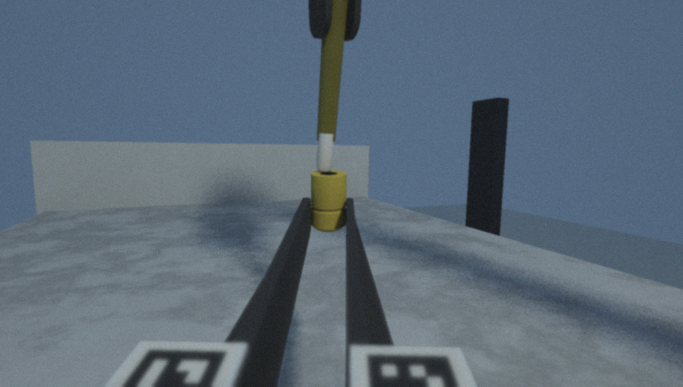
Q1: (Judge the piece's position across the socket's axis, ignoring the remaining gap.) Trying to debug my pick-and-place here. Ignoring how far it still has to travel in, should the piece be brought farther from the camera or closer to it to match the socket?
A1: Closer
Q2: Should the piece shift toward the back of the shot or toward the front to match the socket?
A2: Toward the front
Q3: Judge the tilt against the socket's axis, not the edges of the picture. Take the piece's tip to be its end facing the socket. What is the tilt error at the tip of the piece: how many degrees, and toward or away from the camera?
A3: 5° toward the camera
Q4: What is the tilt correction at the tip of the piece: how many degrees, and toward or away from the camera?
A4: 5° away from the camera
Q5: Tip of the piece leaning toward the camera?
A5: Yes
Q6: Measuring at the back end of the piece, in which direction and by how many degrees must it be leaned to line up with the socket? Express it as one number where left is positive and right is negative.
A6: +4°
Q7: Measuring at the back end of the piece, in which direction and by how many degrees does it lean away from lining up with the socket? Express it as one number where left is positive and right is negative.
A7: -4°
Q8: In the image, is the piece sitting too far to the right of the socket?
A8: No
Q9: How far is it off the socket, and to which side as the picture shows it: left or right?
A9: 2 mm to the left
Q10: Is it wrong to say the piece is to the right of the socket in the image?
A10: Yes
